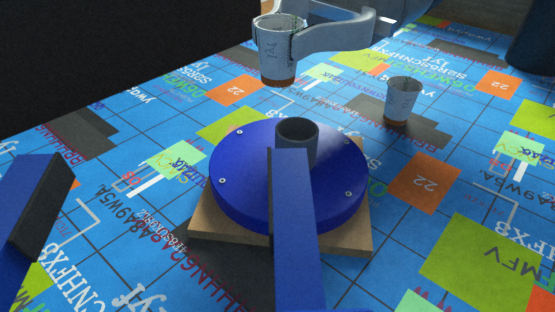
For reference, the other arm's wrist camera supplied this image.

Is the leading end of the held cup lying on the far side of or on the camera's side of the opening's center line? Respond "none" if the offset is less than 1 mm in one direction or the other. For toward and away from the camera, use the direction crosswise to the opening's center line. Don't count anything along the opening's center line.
Far side

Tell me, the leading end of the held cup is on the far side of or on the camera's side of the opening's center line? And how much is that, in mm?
Far side, 24.5 mm

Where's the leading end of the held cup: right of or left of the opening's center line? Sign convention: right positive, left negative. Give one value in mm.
-15.8

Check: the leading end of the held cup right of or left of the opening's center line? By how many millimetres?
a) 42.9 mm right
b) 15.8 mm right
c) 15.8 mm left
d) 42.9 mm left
c

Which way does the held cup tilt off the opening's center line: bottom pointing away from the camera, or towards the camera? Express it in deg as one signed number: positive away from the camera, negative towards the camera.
0
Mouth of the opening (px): (297, 128)
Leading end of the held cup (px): (277, 79)
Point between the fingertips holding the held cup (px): (272, 40)
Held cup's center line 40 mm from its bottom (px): (279, 25)
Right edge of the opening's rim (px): (316, 129)
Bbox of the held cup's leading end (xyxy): [261, 71, 294, 87]
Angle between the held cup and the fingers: 87°
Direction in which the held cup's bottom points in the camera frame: [-0.02, 0.76, 0.65]
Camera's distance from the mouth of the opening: 25.5 cm
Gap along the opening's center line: 26.4 mm
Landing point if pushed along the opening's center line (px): (277, 109)
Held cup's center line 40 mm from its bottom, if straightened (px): (279, 25)
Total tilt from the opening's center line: 0°
